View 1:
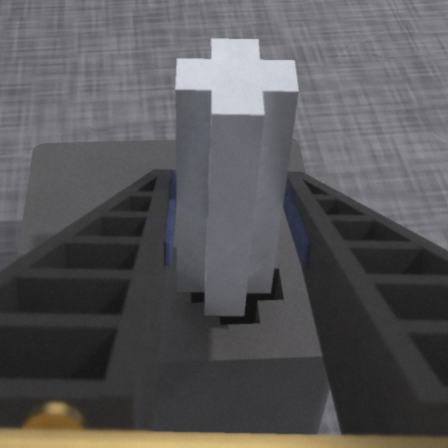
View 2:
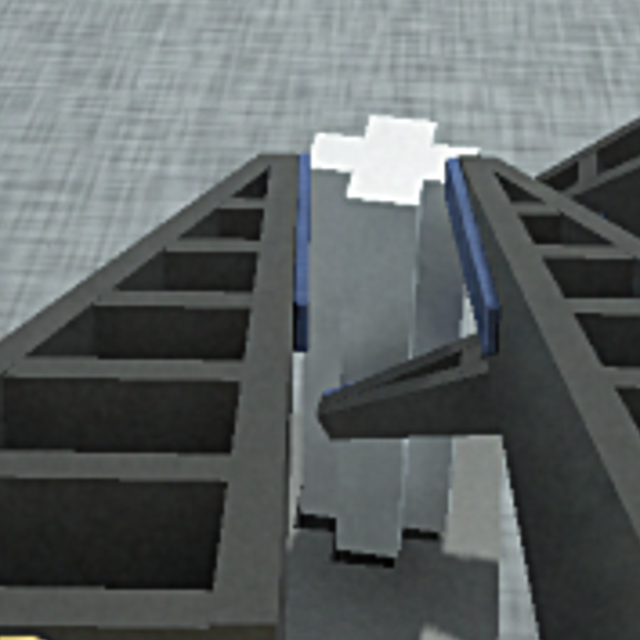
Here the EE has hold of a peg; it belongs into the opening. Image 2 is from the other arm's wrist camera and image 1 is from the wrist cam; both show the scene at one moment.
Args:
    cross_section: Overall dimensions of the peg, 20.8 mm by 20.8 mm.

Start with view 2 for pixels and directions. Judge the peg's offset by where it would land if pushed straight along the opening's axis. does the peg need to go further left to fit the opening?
yes
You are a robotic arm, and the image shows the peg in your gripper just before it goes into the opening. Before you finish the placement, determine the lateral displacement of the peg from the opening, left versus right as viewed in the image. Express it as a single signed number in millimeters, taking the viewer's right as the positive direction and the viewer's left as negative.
+1.2 mm
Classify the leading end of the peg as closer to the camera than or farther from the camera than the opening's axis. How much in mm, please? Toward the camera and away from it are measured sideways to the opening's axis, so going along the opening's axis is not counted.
3.3 mm closer
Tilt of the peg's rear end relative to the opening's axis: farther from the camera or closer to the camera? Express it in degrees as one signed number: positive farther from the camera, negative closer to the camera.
0
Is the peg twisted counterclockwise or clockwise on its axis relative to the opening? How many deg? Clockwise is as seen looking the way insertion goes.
4° clockwise
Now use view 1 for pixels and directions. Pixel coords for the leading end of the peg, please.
(223, 276)
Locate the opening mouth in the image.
(236, 285)
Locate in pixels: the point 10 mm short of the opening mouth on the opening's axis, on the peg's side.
(238, 258)
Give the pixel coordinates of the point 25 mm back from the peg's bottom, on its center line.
(228, 202)
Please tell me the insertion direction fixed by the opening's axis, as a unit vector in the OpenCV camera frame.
[-0.01, 0.71, 0.71]
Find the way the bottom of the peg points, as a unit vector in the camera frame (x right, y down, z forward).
[-0.01, 0.71, 0.71]
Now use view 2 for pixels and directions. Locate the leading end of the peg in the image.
(377, 502)
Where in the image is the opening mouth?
(368, 513)
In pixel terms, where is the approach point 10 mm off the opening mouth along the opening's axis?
(370, 461)
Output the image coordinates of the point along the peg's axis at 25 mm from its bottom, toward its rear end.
(383, 364)
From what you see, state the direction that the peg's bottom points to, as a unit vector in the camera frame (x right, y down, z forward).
[-0.01, 0.87, 0.50]
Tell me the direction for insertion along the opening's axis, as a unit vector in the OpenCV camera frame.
[-0.01, 0.87, 0.50]
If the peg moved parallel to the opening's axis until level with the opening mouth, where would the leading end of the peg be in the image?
(375, 529)
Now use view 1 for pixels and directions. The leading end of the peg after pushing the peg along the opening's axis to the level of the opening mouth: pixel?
(222, 290)
